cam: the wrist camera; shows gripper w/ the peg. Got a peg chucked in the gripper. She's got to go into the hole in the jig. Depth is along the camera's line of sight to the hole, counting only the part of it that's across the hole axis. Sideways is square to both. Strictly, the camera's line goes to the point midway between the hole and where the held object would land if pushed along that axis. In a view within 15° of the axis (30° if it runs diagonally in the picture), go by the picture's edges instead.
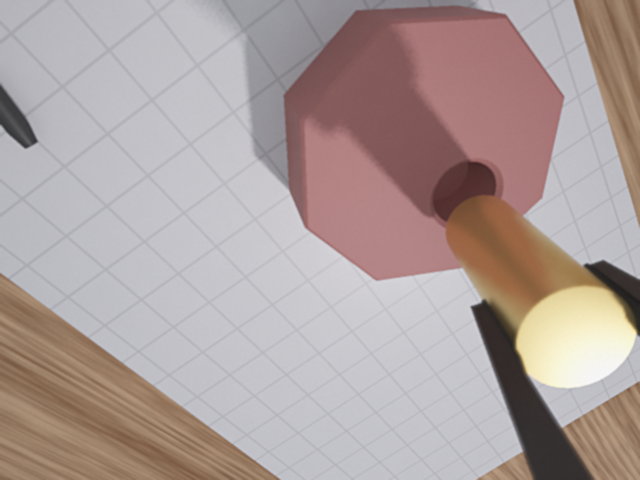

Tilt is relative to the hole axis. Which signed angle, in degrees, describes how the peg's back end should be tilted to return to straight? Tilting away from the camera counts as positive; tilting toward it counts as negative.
+16°
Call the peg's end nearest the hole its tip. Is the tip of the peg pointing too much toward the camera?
No
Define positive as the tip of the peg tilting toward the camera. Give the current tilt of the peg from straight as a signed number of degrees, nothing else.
-16
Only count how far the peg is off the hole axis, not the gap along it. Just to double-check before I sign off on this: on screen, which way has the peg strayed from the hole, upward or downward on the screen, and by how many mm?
Downward, 5.8 mm
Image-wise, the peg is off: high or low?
Low
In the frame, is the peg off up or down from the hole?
down
